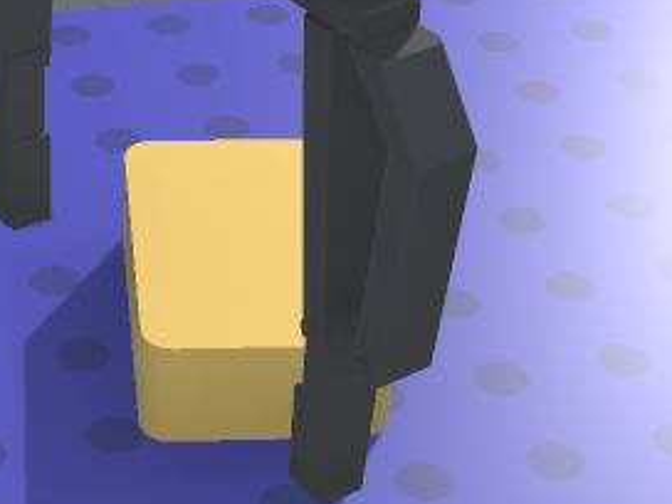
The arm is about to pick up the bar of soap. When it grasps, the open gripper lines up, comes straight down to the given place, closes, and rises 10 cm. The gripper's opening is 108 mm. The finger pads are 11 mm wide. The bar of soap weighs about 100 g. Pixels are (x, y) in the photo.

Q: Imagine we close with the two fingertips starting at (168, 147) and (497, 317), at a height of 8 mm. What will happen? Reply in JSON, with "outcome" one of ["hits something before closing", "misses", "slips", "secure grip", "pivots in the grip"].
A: {"outcome": "slips"}
